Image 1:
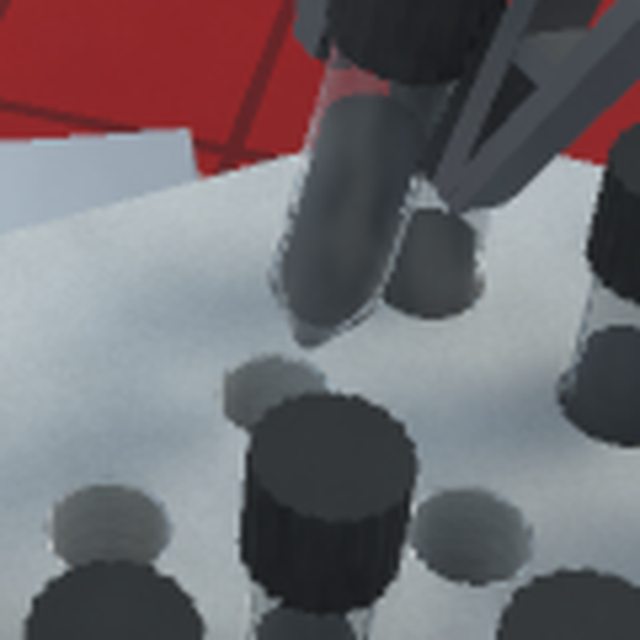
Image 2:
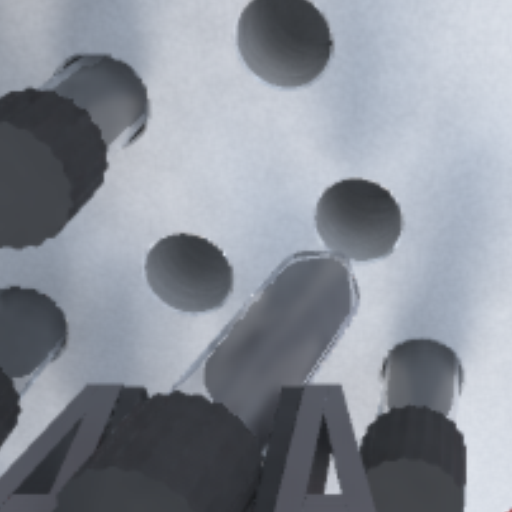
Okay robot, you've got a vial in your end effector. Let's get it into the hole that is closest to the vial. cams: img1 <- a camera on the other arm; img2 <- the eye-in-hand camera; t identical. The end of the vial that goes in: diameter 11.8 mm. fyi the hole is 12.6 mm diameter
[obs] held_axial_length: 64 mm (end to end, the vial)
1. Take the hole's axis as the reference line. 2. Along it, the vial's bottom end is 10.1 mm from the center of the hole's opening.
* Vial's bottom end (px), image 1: (307,339)
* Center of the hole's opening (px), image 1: (276,396)
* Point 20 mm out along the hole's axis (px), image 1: (289,272)
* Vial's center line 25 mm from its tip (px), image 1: (352,199)
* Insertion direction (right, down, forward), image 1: [0.04, 0.73, 0.68]
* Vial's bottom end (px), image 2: (339,261)
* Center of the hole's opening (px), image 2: (358,221)
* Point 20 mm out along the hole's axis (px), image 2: (342,275)
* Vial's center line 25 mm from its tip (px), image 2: (278,342)
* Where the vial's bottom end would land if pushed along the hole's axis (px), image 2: (347,235)
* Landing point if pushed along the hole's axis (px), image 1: (300,400)
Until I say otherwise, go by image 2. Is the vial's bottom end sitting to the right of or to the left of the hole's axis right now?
Left
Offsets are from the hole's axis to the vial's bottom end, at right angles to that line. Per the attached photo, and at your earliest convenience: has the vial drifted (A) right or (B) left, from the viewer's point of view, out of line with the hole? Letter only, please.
B
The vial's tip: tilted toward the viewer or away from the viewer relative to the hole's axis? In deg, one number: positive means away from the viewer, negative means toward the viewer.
-3.8
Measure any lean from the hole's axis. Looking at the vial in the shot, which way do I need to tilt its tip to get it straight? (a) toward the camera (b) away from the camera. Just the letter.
b
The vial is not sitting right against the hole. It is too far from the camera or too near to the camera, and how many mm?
Too far from the camera, by 2.6 mm.
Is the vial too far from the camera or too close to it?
Too far from the camera, by 2.6 mm.
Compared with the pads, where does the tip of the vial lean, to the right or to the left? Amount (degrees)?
7.7° right
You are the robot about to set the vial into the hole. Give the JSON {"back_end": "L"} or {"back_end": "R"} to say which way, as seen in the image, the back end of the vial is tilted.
{"back_end": "L"}
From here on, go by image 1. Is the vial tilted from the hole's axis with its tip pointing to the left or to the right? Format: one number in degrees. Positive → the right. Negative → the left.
-6.3
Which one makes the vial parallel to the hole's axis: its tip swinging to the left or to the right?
Right
